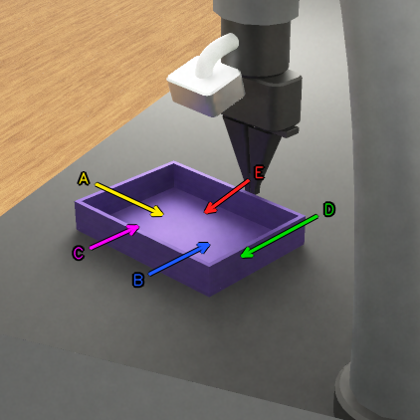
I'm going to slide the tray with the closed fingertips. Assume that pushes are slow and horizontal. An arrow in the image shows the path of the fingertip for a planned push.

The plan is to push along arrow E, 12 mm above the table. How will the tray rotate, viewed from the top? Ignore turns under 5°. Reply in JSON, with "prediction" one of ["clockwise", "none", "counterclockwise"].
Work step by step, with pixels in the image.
The push goes from (248, 180) to (206, 211).
In the image, it goes mostly left.
The center of mass is at (189, 228).
The push's line passes through the center of mass.
Pushing left, through the center of mass, slides it with almost no turn.
Answer: {"prediction": "none"}
